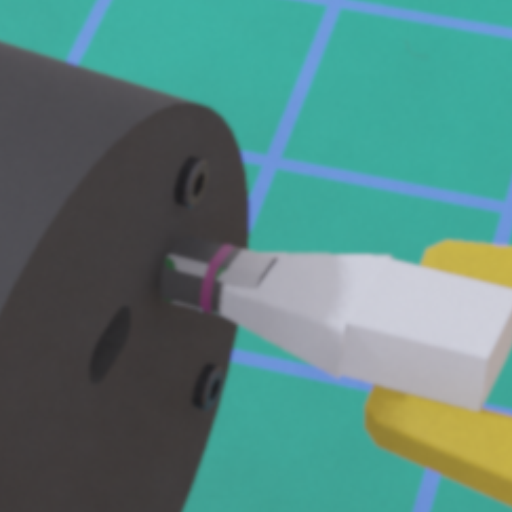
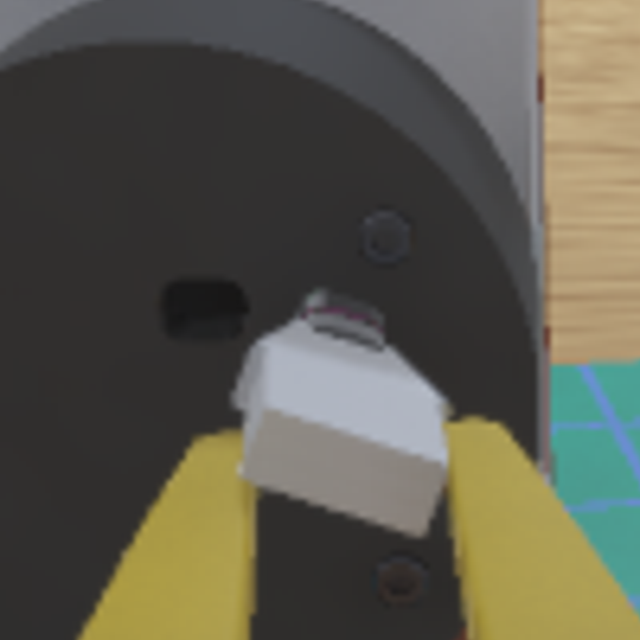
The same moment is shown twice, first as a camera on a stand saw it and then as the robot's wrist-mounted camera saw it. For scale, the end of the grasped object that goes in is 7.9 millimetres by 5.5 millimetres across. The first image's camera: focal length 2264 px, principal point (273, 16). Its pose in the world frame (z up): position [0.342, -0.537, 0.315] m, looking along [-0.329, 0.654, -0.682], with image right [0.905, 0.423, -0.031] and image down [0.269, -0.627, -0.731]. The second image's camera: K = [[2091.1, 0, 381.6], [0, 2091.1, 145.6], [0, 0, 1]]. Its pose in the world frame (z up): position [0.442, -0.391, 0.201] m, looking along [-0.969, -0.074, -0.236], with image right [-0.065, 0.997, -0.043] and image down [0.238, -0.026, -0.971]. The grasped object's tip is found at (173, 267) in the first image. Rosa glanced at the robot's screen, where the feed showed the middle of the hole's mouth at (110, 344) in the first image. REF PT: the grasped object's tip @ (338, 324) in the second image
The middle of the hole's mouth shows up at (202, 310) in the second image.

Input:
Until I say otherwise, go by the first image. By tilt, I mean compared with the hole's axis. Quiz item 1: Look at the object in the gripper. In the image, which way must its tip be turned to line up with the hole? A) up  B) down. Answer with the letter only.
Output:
A

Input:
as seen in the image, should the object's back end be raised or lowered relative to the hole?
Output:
it should be lowered.

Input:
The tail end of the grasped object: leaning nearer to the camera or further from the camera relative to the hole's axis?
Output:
Further

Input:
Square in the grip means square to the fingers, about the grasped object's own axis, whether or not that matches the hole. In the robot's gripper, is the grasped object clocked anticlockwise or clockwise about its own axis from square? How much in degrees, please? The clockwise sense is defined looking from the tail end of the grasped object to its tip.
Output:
Clockwise, 22°

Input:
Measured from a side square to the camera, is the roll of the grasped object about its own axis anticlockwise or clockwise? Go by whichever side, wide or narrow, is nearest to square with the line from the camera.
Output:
Anticlockwise

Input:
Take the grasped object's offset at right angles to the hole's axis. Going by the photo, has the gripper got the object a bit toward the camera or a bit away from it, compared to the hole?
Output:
A bit away from the camera, 8.2 mm.

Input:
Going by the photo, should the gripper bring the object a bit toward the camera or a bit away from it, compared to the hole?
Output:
A bit toward the camera, 8.2 mm.

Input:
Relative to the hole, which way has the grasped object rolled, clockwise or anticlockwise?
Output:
Clockwise
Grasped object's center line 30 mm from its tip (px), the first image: (462, 340)
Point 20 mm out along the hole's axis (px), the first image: (299, 412)
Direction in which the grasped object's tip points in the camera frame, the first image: [-0.94, -0.21, 0.26]
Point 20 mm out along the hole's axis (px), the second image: (165, 388)
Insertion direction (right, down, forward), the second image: [0.07, -0.24, 0.97]
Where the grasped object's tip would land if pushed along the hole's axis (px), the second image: (339, 322)
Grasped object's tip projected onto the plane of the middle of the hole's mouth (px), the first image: (169, 265)
